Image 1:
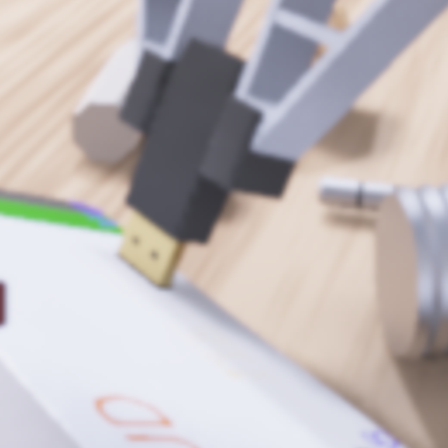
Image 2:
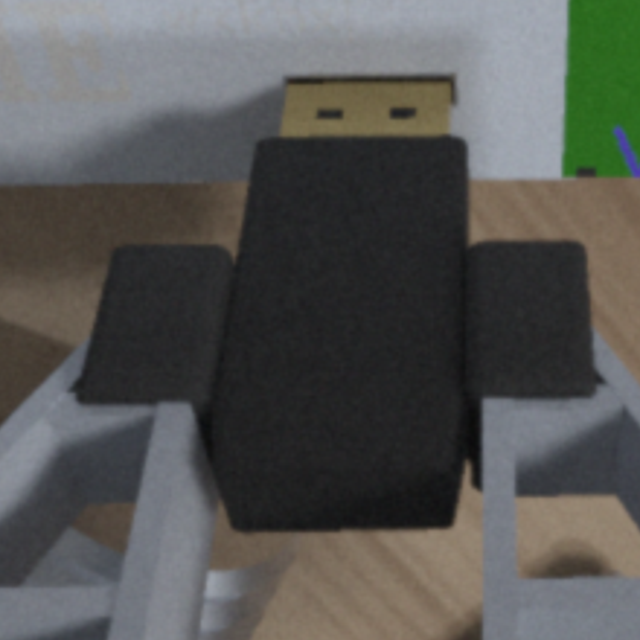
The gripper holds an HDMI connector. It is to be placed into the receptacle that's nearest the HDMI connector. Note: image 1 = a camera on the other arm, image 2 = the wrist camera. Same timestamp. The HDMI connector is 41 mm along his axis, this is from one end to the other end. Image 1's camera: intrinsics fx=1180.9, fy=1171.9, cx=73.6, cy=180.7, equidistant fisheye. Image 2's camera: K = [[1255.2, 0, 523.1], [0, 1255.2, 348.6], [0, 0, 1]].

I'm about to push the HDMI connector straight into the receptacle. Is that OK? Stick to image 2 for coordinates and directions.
Yes. It's lined up and straight, so slide it straight in.
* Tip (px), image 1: [146, 270]
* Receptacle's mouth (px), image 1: [145, 272]
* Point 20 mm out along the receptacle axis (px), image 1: [186, 169]
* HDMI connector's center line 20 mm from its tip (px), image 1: [186, 167]
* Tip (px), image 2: [371, 101]
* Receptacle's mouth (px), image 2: [372, 99]
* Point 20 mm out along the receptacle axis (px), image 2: [358, 265]
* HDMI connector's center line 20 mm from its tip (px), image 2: [357, 269]
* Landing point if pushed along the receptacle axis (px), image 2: [372, 99]
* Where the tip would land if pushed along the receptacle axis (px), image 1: [145, 272]
